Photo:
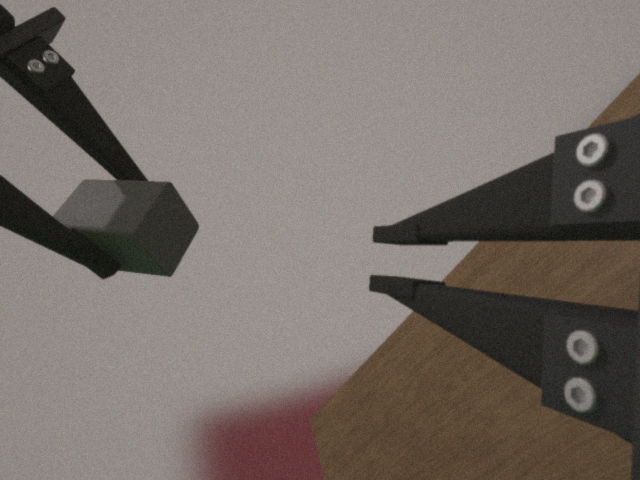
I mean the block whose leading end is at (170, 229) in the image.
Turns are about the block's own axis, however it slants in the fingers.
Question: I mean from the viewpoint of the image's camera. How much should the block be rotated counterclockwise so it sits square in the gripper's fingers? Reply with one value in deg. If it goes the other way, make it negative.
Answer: -5
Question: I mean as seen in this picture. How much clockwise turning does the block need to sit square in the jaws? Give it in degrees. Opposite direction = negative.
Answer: 5
